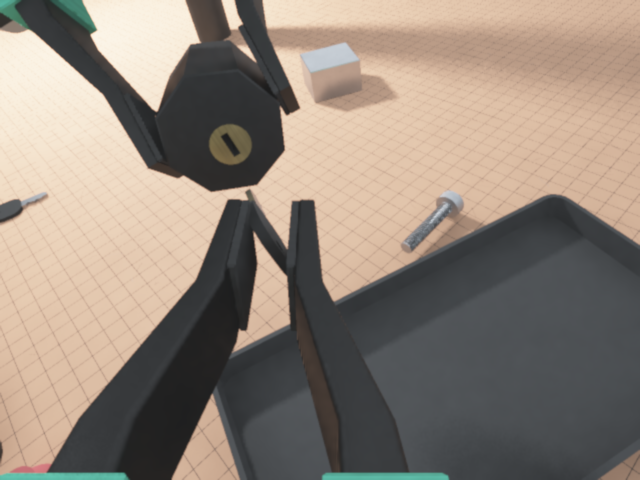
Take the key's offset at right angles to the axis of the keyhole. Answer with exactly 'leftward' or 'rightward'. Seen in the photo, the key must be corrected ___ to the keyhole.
leftward

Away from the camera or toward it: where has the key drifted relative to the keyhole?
Away from it

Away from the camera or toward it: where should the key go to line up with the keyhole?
Toward it

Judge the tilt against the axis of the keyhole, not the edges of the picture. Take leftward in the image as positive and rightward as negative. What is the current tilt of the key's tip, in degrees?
5°

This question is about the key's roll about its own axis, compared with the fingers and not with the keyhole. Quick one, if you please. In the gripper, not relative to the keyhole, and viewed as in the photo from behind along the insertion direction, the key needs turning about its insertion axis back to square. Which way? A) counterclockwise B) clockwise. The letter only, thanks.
B

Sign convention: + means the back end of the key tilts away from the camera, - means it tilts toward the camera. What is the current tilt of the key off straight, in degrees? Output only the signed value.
-2

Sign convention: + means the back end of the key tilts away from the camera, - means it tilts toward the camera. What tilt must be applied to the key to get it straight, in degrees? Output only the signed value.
+2
